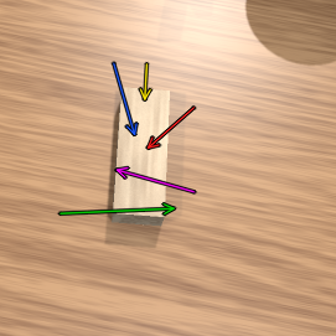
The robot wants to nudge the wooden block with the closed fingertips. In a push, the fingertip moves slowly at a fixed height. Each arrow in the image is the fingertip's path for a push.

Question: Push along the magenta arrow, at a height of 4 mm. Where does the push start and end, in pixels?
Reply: From (194, 191) to (117, 169)

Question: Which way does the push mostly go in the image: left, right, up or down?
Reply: left

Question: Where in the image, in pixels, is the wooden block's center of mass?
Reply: (141, 155)

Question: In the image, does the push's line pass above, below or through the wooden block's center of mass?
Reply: Below it

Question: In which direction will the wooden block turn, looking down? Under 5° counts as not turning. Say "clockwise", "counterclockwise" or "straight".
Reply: clockwise
